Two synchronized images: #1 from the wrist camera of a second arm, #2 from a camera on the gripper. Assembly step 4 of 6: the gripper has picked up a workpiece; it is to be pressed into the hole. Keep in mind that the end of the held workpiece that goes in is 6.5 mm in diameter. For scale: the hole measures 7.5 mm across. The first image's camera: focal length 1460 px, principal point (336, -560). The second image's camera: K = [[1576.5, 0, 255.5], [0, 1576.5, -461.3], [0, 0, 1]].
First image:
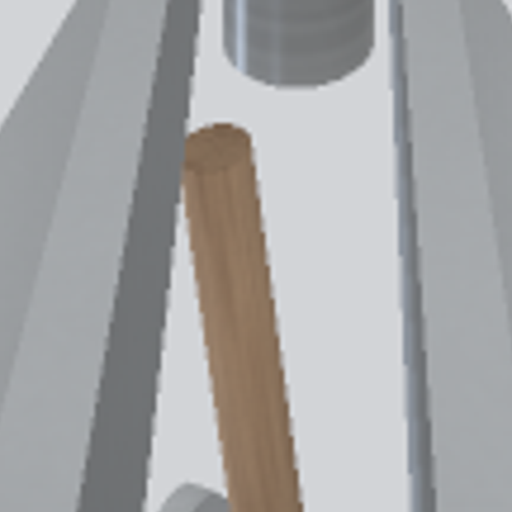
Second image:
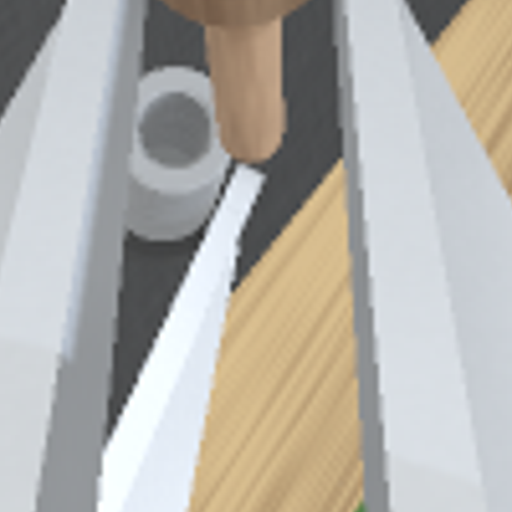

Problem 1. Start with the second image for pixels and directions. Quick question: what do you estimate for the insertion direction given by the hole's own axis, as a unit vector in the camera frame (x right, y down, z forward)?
[-0.10, 0.59, 0.80]
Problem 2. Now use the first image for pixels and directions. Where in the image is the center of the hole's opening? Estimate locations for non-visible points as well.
(298, 42)
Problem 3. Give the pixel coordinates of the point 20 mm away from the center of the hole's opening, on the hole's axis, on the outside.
(299, 246)
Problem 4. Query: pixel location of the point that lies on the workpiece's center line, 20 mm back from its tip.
(243, 350)
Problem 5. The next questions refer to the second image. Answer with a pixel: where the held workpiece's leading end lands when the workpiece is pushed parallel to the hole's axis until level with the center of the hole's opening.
(240, 157)
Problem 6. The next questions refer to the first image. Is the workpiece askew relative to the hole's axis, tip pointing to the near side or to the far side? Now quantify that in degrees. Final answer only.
3 degrees to the far side
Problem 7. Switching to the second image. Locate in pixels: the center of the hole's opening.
(175, 127)
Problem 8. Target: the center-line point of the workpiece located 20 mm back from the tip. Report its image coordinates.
(245, 60)
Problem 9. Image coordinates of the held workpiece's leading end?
(250, 128)
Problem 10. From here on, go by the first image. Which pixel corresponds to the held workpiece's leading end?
(214, 147)
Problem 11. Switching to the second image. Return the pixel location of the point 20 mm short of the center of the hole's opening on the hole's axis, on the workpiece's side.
(188, 66)
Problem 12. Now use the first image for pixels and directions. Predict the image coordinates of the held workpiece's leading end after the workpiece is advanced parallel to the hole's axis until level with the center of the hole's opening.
(211, 40)
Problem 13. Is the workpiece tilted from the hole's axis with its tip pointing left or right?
left
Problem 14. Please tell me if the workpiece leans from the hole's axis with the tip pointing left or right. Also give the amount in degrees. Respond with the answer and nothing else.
6 degrees left
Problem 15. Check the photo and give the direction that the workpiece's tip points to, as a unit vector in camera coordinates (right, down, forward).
[-0.12, -0.98, -0.17]
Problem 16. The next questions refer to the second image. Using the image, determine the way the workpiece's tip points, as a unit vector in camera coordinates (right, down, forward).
[0.02, 0.60, 0.80]
